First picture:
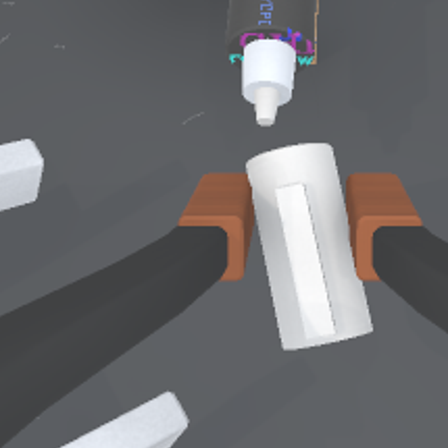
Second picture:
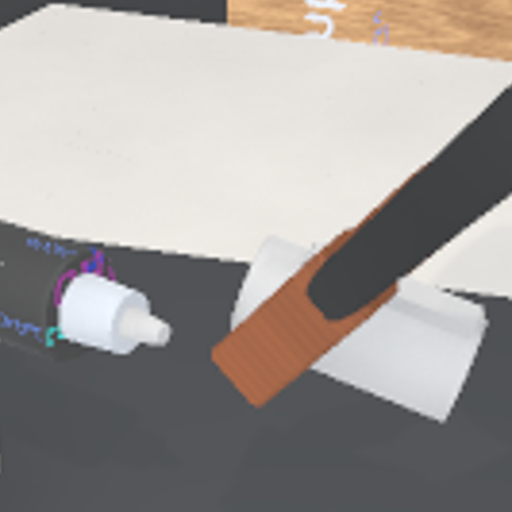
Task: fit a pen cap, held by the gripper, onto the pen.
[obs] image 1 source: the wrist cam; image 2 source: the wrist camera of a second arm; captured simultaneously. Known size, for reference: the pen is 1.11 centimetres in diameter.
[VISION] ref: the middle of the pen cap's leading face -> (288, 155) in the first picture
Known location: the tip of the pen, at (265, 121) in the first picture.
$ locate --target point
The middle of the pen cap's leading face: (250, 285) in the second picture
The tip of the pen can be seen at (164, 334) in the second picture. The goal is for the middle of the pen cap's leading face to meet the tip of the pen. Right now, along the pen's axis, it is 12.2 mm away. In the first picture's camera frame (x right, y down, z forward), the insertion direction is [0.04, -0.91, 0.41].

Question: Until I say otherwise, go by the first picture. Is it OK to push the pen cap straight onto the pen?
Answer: No. Tilt the pen cap's back end 15° left and 14° closer to the camera, pivoting on its leading end. Move the pen cap 4.8 mm left and 9.9 mm farther from the camera. Then push it straight on.
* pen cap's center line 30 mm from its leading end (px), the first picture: (323, 320)
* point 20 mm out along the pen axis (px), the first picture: (259, 214)
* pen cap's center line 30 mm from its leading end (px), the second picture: (443, 362)
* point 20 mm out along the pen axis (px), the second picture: (276, 372)
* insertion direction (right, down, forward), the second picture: [-0.82, -0.30, 0.49]
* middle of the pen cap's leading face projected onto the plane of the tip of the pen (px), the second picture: (183, 264)
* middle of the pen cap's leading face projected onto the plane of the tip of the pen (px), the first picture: (291, 97)
